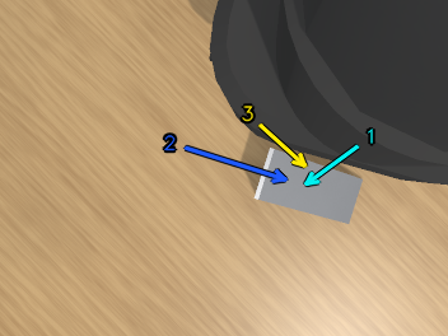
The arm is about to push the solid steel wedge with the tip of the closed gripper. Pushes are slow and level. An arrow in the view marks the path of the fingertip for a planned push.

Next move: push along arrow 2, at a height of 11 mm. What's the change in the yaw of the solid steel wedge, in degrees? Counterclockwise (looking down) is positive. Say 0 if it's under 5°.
0
